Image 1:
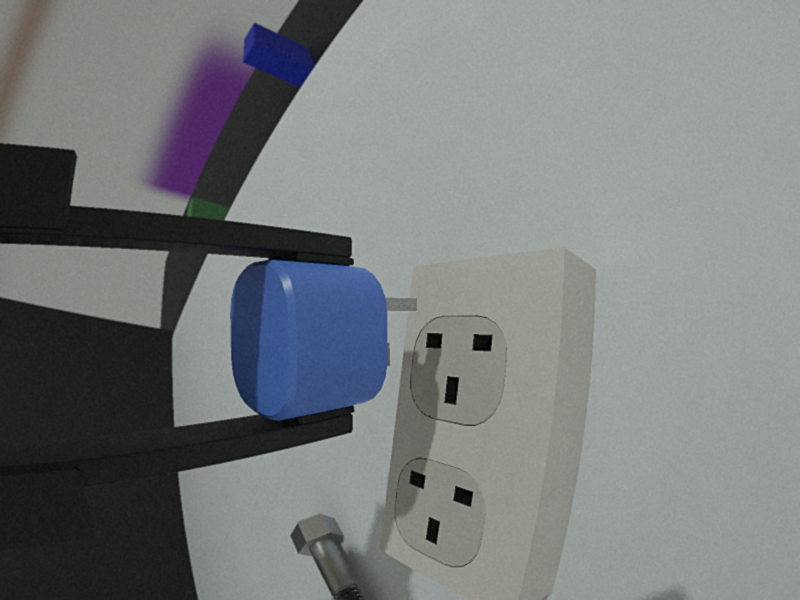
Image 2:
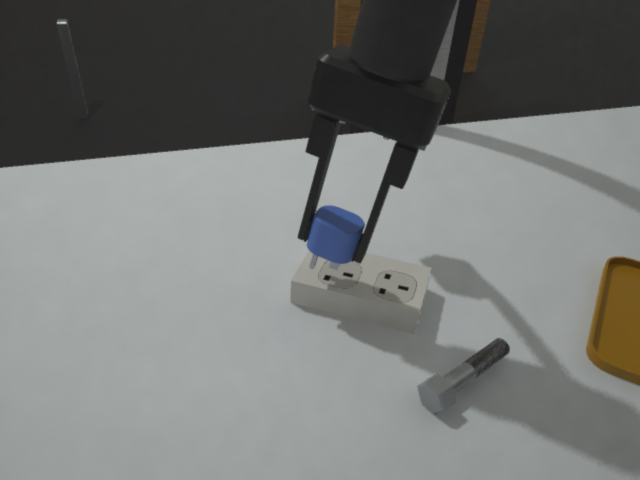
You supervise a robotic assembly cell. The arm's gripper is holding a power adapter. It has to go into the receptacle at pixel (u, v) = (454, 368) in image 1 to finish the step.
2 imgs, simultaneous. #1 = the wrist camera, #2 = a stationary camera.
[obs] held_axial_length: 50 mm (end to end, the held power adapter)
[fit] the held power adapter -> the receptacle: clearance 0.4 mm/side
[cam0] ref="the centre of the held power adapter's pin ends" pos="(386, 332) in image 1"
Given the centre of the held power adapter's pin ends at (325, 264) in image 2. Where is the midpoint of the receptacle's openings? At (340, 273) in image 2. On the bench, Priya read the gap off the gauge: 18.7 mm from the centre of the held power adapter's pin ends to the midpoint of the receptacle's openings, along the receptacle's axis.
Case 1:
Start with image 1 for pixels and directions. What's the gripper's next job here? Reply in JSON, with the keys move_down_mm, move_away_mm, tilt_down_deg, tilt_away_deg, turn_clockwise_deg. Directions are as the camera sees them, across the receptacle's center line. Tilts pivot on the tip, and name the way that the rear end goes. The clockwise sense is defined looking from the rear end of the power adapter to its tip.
{"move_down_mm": 9.1, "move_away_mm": -16.6, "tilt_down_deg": -10, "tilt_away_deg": 6, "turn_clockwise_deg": -1}
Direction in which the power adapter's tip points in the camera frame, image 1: [0.68, 0.00, 0.73]
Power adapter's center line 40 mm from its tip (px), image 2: (337, 228)
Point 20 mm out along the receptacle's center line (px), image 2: (341, 255)
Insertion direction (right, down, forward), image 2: [-0.05, 0.80, 0.60]
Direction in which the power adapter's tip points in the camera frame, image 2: [-0.25, 0.80, 0.55]
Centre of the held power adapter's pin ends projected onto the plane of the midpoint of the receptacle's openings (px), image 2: (324, 280)
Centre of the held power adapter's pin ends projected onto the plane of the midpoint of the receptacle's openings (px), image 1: (424, 338)
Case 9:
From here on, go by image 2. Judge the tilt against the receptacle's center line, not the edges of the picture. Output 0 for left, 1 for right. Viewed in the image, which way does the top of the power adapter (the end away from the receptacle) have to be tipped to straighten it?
0
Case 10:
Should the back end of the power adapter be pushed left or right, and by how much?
Left, 11°
